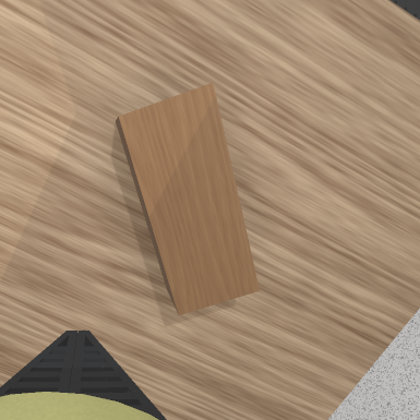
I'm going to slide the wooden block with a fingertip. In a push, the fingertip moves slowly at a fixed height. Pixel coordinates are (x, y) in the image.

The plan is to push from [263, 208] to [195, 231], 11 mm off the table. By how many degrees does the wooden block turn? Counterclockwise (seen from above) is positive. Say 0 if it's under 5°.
-31
